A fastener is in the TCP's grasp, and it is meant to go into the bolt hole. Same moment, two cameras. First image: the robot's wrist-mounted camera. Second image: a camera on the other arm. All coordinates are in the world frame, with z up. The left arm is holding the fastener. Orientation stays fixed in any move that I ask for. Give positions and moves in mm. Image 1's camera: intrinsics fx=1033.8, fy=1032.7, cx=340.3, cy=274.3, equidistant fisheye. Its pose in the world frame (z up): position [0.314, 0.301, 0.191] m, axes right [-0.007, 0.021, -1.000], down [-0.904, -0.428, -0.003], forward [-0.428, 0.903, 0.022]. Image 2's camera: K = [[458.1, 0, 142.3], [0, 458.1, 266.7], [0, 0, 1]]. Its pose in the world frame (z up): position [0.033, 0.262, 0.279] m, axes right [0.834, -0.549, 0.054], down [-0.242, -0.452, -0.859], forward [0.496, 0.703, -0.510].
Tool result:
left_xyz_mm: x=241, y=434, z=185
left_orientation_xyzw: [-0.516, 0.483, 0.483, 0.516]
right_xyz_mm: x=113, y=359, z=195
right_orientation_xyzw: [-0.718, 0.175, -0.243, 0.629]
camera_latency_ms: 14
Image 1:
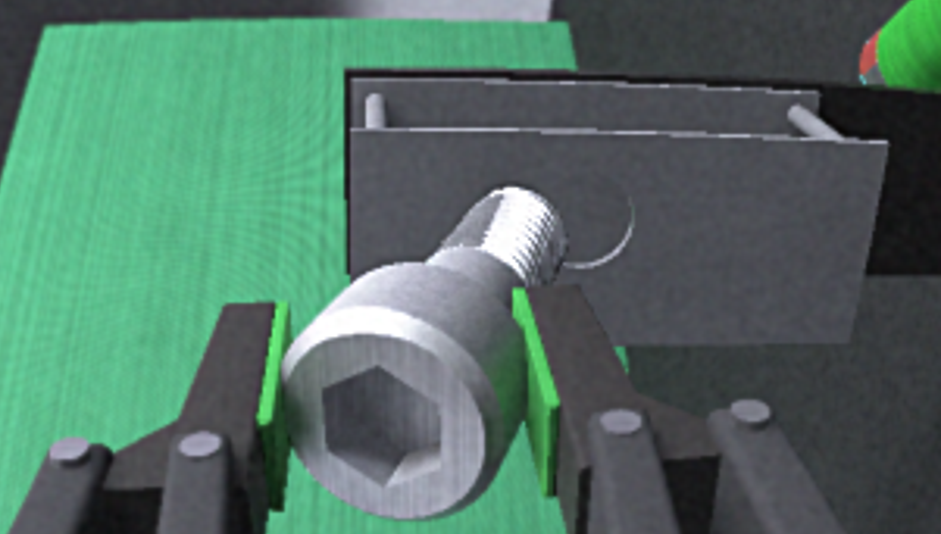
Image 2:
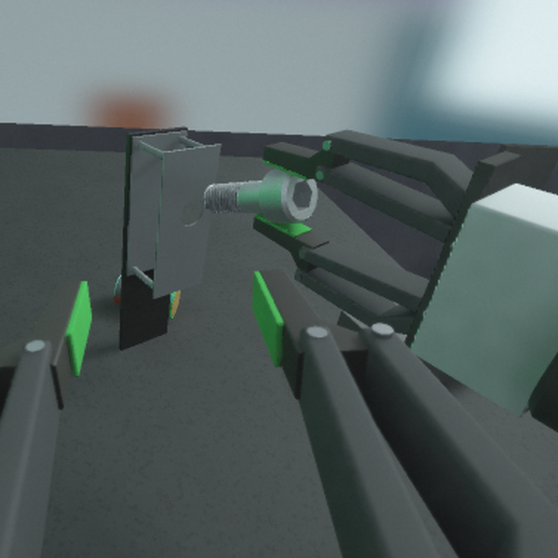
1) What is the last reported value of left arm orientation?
[-0.516, 0.483, 0.483, 0.516]

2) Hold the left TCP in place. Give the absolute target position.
x=241, y=434, z=185
